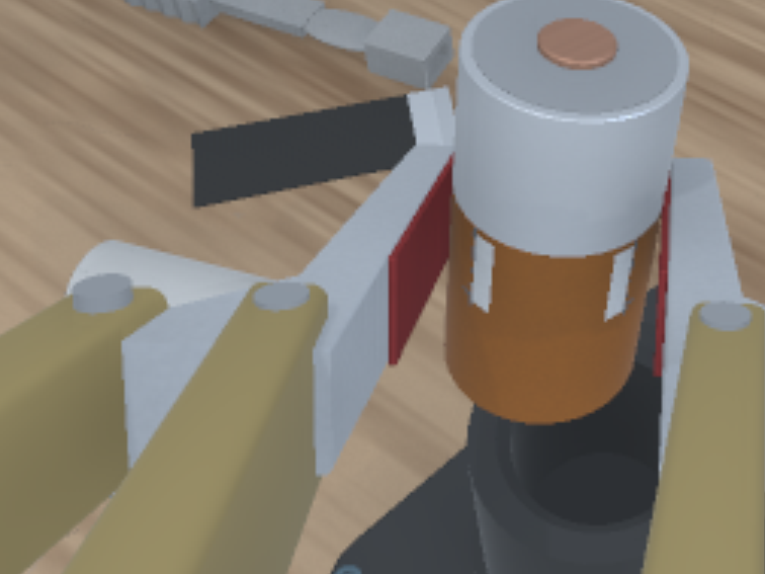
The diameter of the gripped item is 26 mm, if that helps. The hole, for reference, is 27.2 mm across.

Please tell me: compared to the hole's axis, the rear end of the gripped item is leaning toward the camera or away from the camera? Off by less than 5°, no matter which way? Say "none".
away

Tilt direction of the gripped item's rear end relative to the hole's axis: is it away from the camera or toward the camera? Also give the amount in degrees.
away, 9°

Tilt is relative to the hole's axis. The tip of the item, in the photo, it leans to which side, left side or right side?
left

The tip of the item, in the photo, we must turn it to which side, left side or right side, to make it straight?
right

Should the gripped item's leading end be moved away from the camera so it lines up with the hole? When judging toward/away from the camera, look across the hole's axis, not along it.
no

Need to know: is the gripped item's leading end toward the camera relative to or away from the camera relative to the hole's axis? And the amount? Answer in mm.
away, 2 mm
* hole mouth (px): (600, 429)
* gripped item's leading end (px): (540, 346)
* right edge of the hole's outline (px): (690, 421)
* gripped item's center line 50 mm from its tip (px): (576, 48)
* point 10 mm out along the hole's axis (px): (600, 395)
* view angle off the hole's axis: 27°
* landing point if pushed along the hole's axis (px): (546, 422)
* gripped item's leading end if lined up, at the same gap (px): (600, 353)
